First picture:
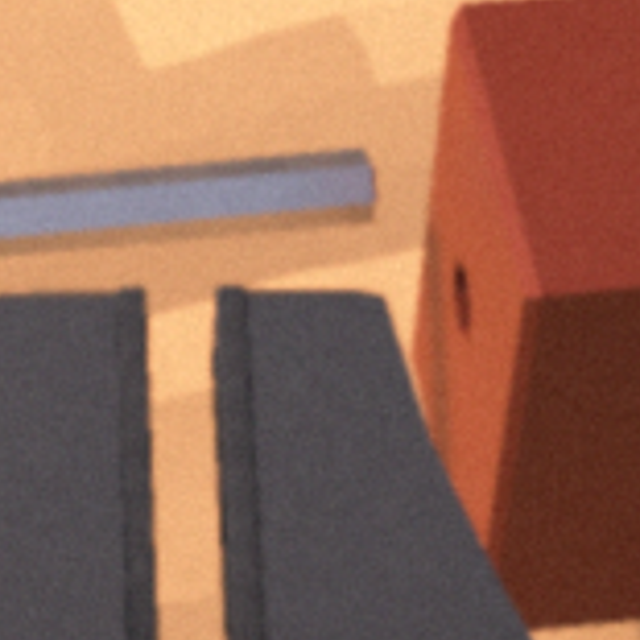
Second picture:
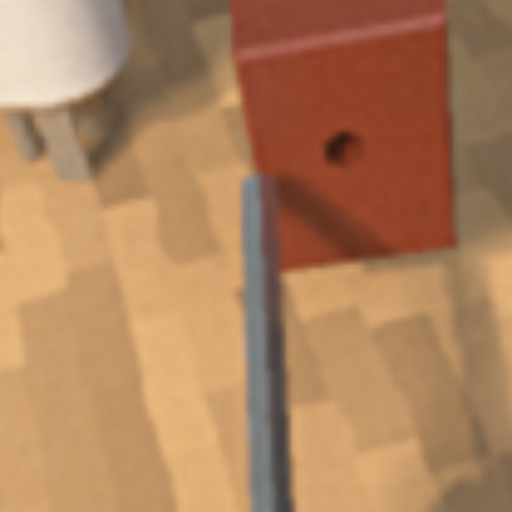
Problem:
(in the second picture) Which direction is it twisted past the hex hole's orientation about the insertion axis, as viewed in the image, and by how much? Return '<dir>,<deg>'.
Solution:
clockwise,10
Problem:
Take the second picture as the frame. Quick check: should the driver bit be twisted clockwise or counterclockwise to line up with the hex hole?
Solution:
counterclockwise
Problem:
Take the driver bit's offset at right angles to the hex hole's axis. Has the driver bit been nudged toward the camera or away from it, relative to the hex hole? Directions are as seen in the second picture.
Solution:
Away from it
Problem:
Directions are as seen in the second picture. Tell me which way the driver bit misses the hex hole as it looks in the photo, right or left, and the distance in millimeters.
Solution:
Left, 11 millimeters
